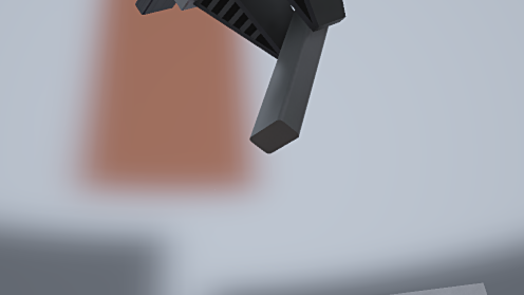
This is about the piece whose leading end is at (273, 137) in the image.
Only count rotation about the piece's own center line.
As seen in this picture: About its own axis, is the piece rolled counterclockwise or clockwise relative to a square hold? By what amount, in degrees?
Clockwise, 5°
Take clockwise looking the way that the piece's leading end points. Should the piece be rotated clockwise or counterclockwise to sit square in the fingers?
Clockwise
